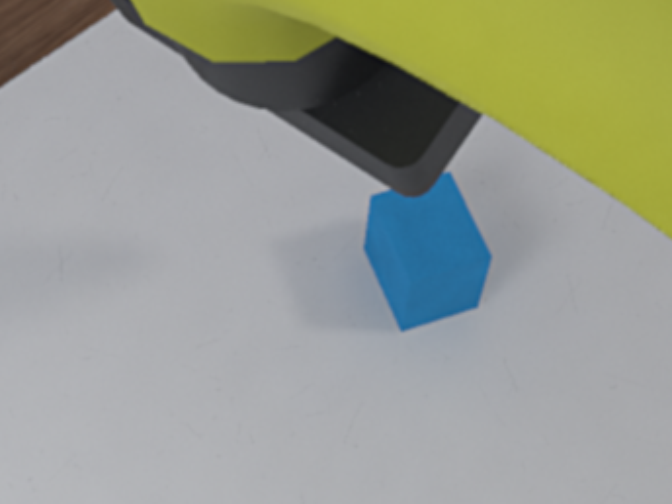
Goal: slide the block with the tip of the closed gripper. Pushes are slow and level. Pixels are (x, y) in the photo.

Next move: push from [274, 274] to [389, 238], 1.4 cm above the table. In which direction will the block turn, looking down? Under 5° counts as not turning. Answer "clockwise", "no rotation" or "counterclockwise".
clockwise
